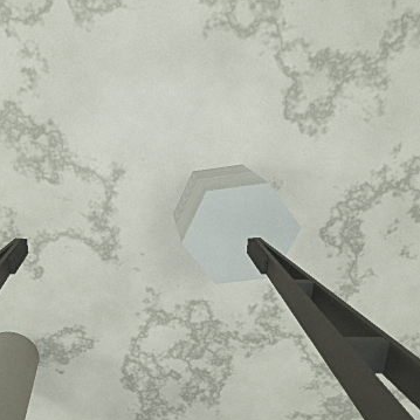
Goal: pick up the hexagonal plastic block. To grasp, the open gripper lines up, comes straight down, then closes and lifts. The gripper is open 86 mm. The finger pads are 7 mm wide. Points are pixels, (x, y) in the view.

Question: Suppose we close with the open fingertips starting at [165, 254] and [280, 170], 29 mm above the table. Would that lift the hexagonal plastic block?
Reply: Yes.
